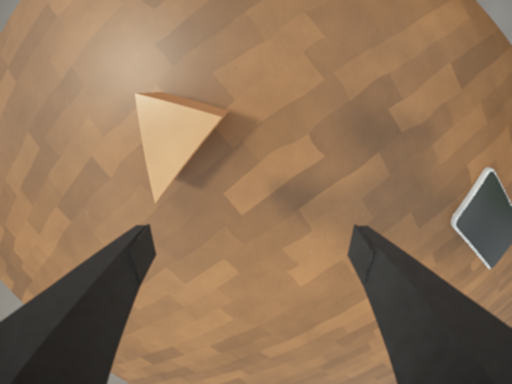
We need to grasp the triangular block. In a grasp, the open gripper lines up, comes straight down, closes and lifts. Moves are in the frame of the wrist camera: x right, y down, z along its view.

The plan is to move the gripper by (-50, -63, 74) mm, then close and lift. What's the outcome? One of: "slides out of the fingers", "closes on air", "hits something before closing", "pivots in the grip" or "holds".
holds

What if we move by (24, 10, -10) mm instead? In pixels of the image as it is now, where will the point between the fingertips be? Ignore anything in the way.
(323, 277)

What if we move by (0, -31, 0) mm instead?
(251, 154)

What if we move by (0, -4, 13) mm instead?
(252, 226)

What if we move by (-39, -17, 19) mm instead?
(164, 193)

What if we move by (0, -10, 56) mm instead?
(253, 205)

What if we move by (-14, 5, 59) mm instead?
(229, 231)

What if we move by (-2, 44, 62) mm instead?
(249, 291)

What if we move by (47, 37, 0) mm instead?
(365, 324)
